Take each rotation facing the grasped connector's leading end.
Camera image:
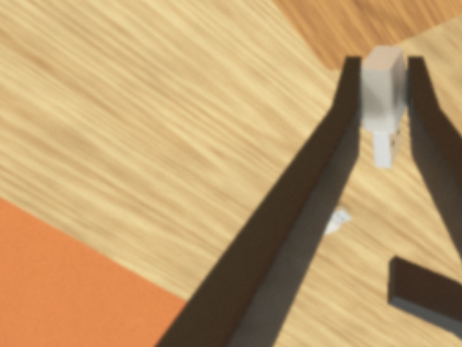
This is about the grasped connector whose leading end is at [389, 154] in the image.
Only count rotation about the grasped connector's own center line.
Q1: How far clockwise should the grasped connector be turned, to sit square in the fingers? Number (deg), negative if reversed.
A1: 17
